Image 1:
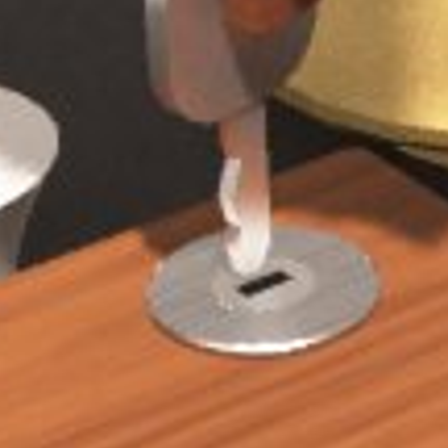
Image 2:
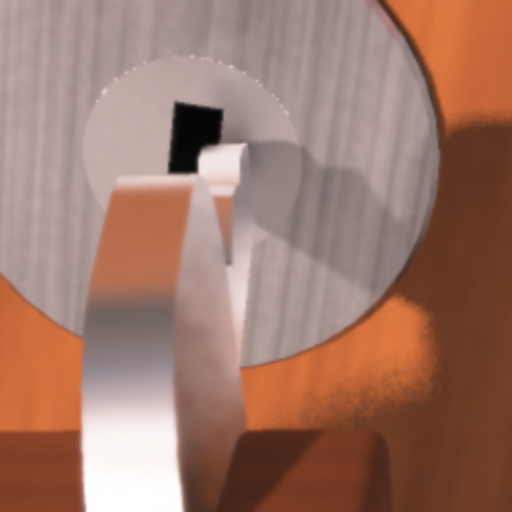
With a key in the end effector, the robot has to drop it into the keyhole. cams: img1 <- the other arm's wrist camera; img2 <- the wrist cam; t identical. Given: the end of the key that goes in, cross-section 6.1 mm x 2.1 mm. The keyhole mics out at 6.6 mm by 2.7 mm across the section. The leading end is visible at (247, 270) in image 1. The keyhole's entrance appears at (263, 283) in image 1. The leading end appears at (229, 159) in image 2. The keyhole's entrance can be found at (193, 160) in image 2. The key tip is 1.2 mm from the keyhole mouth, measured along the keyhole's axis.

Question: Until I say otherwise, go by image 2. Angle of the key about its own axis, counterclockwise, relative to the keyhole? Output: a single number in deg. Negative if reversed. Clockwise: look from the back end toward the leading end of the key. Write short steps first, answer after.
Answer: Across its leading end, its midline runs from (210, 160) to (249, 159)
Matched to the keyhole, that would run from (210, 156) to (249, 163)
So it's rolled about 13° counterclockwise
=> 13
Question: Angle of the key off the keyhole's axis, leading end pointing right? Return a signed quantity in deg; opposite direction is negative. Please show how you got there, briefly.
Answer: Leading end at (229, 159)
30 mm back along its center line: (192, 446)
If it were straight, that would be at (192, 446)
The difference has a component of 0.0 px right
At about 23.76 px/mm, that's 0.0 / 23.76 = 0.0 mm
Its back end leans asin(0.0 / 30) = 0° that way
=> 0
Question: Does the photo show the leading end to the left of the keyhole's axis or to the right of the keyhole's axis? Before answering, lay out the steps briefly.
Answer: Leading end at (229, 159), keyhole at (193, 160)
Gap along the axis ≈ 1.2 mm
Pushed straight in, it lands at (231, 151)
Its miss has a component of 35.8 px right
Scale that way ≈ 18.35 px/mm
Offset = 35.8 / 18.35 = 2.0 mm
=> right
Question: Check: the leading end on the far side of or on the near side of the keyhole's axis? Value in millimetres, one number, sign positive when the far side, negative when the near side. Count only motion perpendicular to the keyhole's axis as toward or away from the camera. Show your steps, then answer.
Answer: Image 2: leading end at (229, 159), keyhole at (193, 160)
Image 1: leading end at (247, 270), keyhole at (263, 283)
Let g be the gap along the axis, d the offset away from image 2's camera, and s the offset to the right in image 2
s ≈ 1.9 mm
In image 2 it looks -0.5 mm out along the axis: 0.41 g + 0.91 d - 0.02 s = -0.5
In image 1 it looks 1.6 mm out along the axis: 0.85 g + 0.26 d + 0.45 s = 1.6
Solving: g = 1.2 mm, d = -1.0 mm
=> -1.0
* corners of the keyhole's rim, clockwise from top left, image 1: (233, 288), (280, 269), (293, 279), (246, 298)
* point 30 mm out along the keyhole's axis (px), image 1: (252, 54)
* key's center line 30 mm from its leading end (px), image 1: (235, 41)
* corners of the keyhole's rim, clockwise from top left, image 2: (174, 100), (224, 109), (212, 218), (163, 210)
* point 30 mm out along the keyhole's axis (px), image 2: (145, 443)
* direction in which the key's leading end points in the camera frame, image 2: [-0.10, -0.60, 0.80]
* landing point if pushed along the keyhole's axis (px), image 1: (247, 279)
